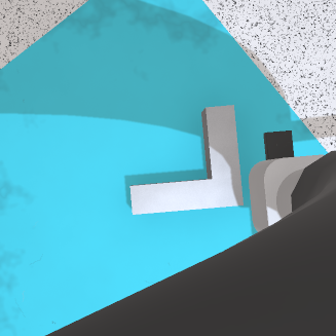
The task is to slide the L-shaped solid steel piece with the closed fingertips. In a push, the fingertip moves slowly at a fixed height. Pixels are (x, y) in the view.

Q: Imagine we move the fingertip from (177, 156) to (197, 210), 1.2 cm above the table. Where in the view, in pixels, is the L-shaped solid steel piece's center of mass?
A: (199, 174)

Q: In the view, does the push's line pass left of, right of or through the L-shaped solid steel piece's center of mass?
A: Left of it

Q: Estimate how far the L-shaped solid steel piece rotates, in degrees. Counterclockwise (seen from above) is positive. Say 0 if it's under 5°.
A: 17
